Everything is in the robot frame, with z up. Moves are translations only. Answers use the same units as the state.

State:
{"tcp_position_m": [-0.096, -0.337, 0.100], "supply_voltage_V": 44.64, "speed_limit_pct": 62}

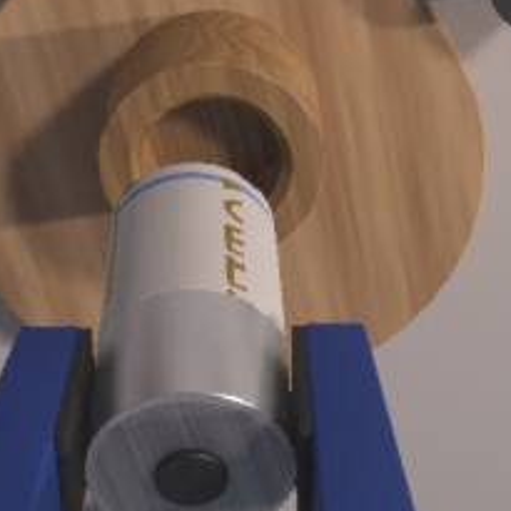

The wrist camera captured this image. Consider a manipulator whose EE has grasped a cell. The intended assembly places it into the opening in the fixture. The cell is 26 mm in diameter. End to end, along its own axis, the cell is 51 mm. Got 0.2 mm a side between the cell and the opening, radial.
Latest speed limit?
62%
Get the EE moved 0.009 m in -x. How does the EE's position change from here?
[-0.009, 0.000, 0.000]
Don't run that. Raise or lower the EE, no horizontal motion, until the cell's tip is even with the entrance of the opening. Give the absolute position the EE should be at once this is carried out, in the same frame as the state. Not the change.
[-0.096, -0.337, 0.070]
